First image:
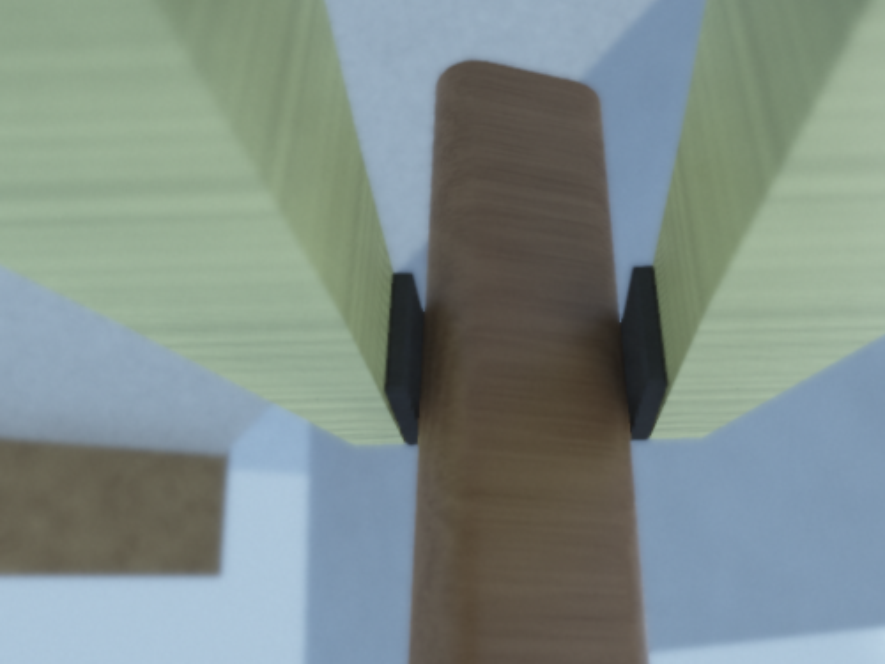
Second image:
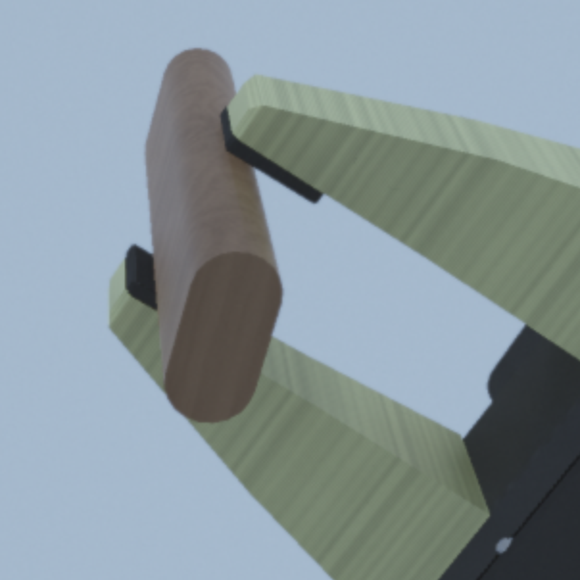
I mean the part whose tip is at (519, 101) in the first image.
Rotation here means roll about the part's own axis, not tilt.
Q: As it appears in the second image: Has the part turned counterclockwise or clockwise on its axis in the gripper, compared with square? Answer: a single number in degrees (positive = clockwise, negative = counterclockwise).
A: -18
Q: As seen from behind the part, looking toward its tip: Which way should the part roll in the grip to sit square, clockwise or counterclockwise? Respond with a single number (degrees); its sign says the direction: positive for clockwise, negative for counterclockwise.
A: -18
